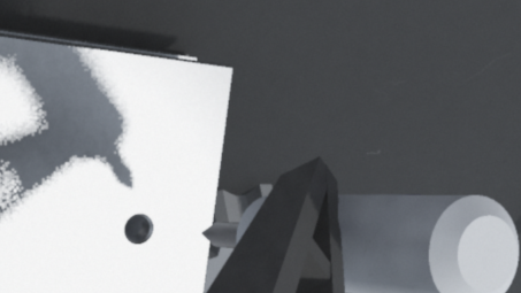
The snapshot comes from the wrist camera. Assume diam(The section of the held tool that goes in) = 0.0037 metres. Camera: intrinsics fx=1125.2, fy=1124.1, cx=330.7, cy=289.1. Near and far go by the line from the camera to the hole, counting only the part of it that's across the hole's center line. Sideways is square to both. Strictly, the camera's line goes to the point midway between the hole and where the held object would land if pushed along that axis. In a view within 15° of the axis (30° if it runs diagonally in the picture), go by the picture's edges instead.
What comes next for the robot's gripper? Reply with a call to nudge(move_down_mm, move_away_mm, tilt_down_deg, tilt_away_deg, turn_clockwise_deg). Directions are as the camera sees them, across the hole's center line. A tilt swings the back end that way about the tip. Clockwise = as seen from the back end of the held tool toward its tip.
nudge(3.9, -2.1, 9, 5, 0)
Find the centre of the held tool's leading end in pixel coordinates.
(202,233)
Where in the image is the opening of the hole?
(139,229)
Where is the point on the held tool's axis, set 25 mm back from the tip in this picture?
(286,239)
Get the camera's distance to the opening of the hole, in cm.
18.1 cm
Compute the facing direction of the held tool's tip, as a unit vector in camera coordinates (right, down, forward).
[-0.53, -0.07, 0.84]
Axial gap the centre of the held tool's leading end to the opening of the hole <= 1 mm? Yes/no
no
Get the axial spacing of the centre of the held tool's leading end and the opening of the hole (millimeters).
15 mm
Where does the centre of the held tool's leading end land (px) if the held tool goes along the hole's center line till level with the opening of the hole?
(160,212)
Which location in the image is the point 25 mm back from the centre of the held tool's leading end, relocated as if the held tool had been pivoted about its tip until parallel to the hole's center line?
(286,274)
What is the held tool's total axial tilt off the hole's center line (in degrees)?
10.6°
